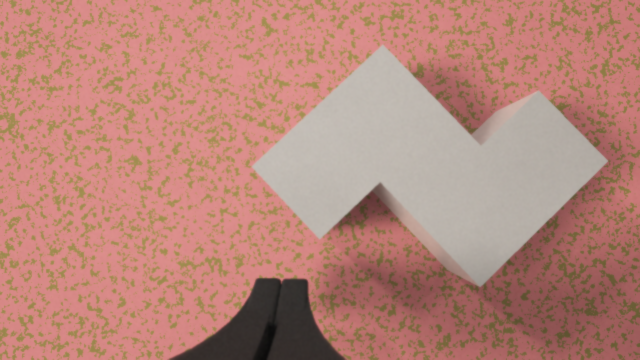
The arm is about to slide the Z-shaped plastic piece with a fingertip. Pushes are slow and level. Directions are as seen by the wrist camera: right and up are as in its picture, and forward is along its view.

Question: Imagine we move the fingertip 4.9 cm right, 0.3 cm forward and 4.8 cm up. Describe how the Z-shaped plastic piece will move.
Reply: It slides along with almost no turn.

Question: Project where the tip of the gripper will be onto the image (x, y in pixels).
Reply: (435, 152)
